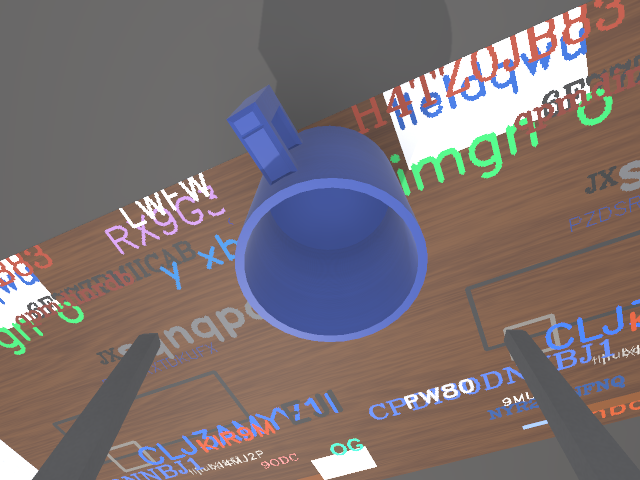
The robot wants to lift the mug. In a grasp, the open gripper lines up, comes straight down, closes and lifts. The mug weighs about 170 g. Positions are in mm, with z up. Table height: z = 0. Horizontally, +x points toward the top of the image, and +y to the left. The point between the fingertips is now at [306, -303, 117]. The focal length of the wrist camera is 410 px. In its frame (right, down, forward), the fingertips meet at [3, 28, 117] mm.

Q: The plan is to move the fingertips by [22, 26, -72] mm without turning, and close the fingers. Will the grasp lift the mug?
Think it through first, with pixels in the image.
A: Open fingertips: [148, 178] and [386, 174]
Their height above the table: 44 mm
Way in: a finger hits the mug at [406, 209].
Answer: No

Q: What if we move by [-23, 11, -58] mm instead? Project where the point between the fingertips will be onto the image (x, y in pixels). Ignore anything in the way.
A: [302, 285]

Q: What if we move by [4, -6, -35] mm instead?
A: [347, 260]
